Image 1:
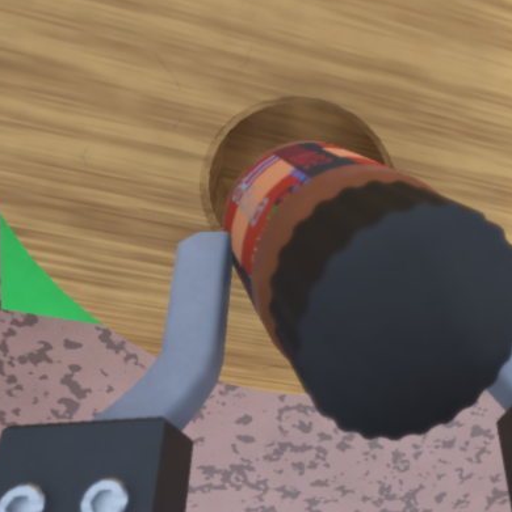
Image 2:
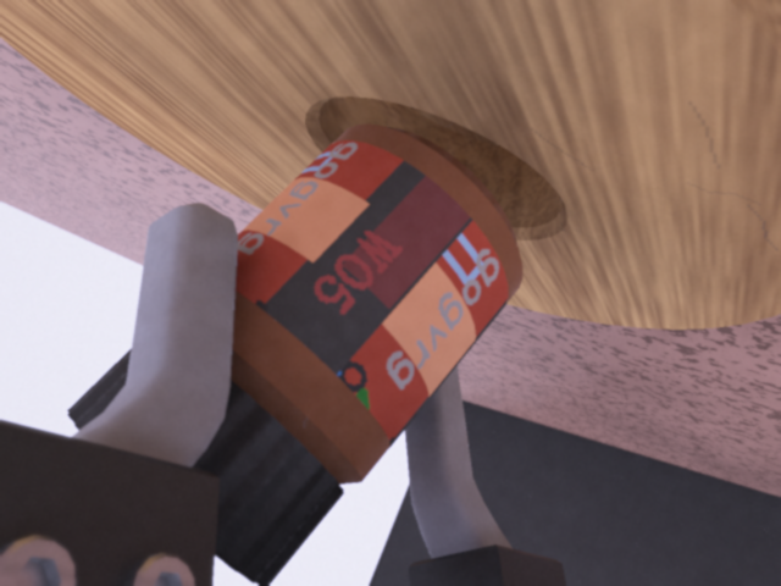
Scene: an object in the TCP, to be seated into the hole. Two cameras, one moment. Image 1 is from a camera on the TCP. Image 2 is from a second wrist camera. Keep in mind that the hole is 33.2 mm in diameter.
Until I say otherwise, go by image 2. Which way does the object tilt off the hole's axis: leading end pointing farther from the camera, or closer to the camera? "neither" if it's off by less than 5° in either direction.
Farther
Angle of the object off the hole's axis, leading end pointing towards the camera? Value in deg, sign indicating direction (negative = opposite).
-10
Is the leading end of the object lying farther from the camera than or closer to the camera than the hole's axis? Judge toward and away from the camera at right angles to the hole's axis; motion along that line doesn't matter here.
Closer
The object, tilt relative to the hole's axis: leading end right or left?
Right
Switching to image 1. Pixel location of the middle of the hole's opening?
[300, 195]
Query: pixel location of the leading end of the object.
[303, 219]
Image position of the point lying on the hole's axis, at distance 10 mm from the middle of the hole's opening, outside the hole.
[296, 215]
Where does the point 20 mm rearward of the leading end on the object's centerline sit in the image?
[341, 254]
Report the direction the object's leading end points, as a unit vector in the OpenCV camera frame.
[-0.42, -0.28, 0.86]
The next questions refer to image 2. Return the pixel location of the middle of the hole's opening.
[432, 177]
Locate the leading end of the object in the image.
[434, 207]
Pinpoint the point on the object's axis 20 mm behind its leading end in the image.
[328, 323]
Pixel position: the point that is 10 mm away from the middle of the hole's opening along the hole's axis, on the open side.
[403, 247]
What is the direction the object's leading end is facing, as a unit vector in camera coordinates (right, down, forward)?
[0.63, -0.71, 0.32]
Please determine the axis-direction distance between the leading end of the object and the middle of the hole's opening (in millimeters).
4.4
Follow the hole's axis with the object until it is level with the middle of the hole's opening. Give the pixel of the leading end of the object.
[448, 176]
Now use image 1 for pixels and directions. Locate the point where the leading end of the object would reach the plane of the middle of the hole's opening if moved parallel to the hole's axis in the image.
[304, 210]
